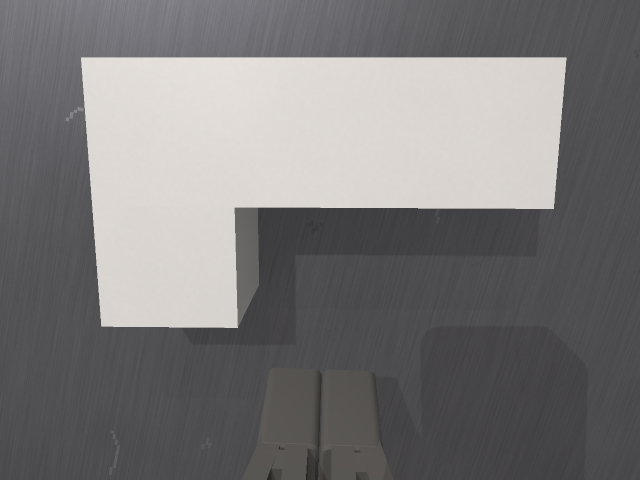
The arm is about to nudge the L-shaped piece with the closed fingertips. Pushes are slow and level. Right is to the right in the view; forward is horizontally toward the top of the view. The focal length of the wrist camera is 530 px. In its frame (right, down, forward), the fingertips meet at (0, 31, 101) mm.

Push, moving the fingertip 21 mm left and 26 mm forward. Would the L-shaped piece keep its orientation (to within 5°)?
No.
